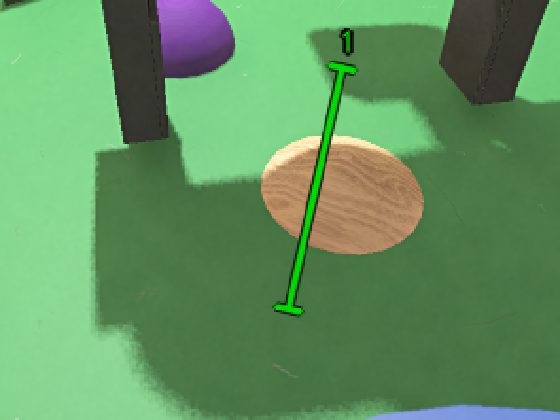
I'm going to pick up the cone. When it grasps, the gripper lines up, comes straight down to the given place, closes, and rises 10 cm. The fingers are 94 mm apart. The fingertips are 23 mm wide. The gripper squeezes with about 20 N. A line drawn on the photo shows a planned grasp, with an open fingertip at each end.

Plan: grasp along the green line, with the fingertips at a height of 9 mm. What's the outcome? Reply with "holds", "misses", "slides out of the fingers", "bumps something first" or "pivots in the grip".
slides out of the fingers
